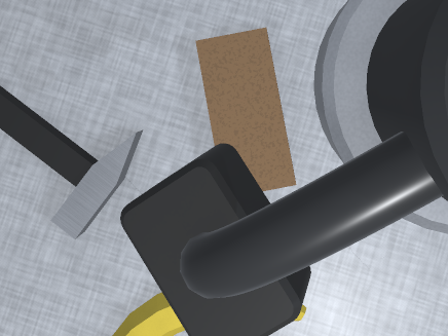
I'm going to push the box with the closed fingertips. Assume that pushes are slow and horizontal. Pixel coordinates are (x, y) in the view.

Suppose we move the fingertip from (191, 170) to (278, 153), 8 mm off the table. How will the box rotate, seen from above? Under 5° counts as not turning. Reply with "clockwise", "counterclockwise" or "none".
counterclockwise
